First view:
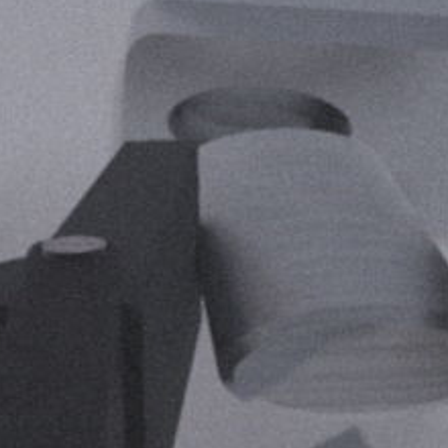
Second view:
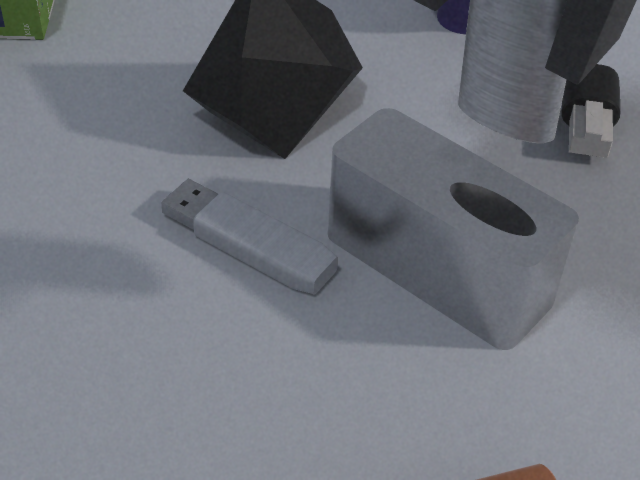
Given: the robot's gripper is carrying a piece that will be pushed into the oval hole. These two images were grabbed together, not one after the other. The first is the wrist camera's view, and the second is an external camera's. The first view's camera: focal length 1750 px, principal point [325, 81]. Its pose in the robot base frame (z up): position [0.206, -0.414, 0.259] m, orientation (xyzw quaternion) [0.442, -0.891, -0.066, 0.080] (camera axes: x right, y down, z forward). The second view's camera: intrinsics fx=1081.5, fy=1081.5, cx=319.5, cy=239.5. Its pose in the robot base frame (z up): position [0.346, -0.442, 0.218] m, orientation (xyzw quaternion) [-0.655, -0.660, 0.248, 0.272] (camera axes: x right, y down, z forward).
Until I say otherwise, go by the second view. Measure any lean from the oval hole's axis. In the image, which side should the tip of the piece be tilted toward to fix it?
Left
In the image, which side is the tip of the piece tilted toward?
Right
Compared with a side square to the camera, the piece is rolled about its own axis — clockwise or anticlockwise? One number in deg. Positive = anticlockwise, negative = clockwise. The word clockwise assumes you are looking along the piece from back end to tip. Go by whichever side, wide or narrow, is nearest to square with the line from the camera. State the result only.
-24
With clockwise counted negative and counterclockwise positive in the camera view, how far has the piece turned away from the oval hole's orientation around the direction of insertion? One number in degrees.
+4°
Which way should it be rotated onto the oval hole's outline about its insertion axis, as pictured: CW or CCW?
CW
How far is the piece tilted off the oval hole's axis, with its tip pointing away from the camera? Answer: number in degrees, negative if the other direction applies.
-3
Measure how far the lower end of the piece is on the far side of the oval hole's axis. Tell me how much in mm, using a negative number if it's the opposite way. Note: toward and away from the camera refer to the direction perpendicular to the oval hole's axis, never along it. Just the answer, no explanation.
0
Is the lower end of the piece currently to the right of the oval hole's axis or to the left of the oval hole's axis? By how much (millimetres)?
left, 1 mm
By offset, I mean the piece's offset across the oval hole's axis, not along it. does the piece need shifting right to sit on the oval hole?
yes
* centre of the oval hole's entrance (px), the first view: [259, 125]
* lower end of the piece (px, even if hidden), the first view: [279, 168]
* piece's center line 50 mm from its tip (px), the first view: [341, 314]
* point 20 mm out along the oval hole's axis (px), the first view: [267, 160]
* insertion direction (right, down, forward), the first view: [-0.08, -0.19, 0.98]
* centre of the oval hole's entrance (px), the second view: [492, 208]
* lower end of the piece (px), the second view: [504, 123]
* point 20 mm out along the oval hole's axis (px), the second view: [505, 147]
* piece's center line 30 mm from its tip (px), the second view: [522, 8]
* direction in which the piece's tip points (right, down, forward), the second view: [-0.01, 0.72, 0.69]
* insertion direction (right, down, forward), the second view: [-0.03, 0.68, 0.73]
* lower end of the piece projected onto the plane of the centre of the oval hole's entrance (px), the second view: [487, 208]
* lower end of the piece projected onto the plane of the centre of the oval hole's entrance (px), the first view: [267, 119]
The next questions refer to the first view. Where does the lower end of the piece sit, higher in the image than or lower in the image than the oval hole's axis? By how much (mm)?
higher, 1 mm
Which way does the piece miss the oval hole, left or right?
right
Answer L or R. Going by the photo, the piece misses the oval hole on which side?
R
